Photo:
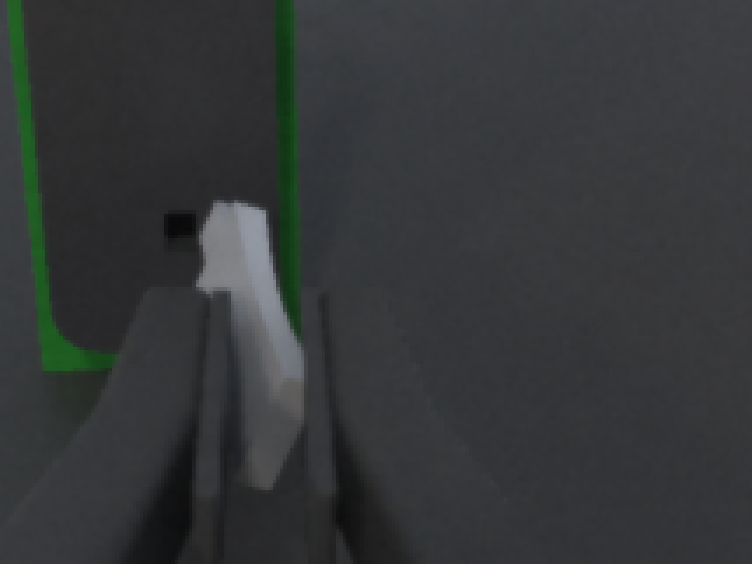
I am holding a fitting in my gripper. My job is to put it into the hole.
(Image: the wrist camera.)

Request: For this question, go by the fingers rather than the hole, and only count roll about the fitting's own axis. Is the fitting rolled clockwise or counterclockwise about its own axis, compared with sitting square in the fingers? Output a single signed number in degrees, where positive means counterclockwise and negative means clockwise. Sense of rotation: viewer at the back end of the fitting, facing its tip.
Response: -23
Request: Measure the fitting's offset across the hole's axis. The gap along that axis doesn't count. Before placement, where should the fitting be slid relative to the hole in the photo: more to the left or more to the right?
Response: It should be slid more to the left.
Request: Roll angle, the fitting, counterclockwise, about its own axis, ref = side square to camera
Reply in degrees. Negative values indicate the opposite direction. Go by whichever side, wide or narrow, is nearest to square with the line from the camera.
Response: -36
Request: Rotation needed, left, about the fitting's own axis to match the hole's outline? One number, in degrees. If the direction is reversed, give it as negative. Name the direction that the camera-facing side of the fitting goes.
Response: 25
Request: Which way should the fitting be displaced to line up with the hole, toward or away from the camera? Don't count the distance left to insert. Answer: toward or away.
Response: away
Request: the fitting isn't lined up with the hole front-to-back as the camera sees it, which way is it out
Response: forward, toward the camera
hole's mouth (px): (180, 232)
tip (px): (220, 221)
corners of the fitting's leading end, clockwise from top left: (216, 199), (241, 207), (224, 243), (199, 235)
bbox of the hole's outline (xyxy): [163, 211, 197, 253]
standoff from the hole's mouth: 7.4 mm
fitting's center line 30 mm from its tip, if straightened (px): (231, 402)
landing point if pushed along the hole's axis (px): (218, 186)
